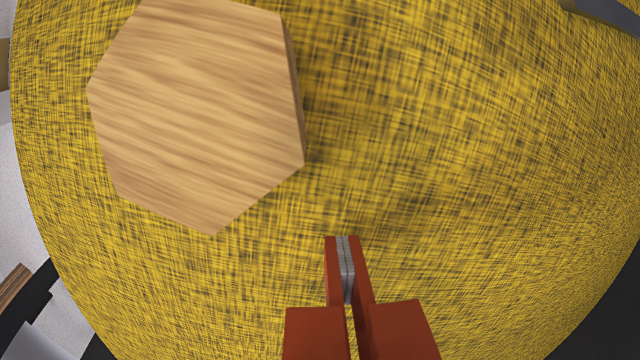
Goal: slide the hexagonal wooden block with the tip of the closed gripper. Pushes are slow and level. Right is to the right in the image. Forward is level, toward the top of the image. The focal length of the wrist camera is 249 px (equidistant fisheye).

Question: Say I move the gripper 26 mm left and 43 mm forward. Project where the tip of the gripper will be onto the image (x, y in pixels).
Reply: (259, 139)

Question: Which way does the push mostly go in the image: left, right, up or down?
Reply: up

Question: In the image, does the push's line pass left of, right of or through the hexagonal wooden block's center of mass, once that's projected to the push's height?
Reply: Right of it

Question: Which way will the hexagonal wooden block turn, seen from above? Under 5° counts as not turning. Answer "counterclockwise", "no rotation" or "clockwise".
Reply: counterclockwise
